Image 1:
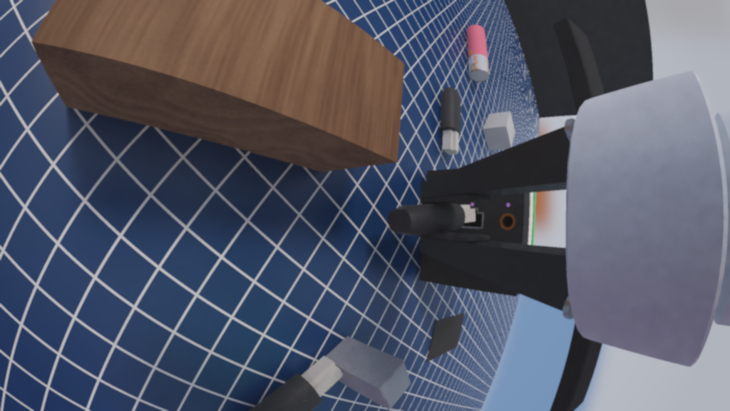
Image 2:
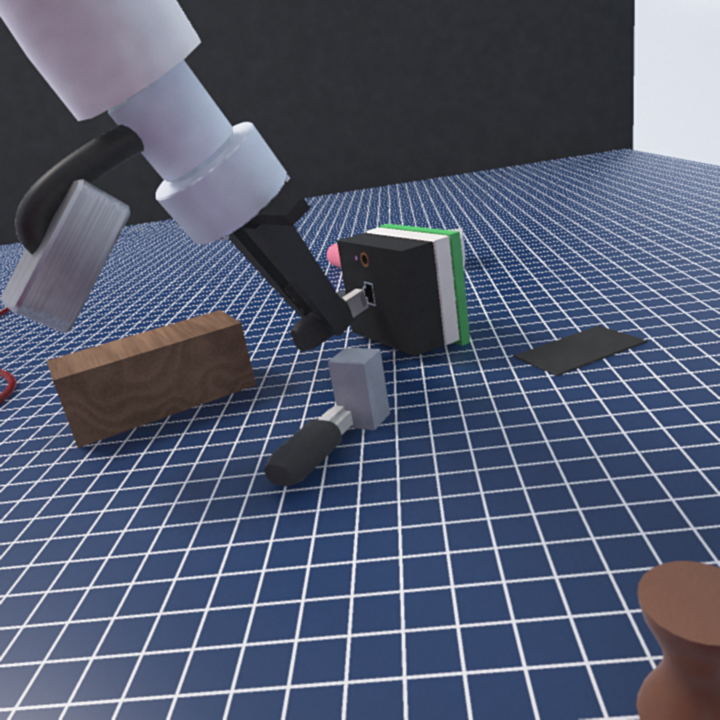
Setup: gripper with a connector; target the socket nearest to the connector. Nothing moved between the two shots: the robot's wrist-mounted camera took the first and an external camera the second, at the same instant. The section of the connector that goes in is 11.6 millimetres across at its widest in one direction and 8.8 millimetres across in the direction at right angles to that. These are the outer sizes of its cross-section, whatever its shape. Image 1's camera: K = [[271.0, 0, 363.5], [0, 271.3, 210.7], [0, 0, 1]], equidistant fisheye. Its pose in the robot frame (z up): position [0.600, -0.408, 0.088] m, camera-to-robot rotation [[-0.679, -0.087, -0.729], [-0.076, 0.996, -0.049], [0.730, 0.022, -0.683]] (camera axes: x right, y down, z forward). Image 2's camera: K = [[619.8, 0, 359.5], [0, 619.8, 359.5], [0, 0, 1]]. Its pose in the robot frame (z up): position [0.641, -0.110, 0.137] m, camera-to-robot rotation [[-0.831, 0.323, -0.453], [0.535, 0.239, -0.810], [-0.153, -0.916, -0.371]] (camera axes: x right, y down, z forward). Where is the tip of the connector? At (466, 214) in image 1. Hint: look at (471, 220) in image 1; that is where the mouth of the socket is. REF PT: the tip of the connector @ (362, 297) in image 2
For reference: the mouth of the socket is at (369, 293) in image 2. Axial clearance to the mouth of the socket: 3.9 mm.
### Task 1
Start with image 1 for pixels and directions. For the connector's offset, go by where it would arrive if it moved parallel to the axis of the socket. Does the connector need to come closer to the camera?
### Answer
Yes.
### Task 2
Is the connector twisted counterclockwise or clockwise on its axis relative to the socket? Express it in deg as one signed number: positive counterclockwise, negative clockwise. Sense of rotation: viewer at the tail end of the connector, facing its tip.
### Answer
1.2
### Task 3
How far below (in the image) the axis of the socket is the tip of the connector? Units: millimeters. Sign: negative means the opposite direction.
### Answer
-2
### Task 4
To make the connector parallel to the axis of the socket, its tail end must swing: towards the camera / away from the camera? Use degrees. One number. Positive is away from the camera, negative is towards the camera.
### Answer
-9.8
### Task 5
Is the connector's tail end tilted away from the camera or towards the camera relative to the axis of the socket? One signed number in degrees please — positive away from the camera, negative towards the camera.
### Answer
9.8
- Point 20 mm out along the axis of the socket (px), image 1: (457, 217)
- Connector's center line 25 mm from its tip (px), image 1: (438, 217)
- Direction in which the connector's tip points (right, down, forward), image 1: [0.81, -0.04, 0.59]
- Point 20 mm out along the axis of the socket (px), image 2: (341, 303)
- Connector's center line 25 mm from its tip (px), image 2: (331, 318)
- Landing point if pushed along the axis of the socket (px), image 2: (368, 295)
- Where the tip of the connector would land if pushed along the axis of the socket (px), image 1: (469, 215)
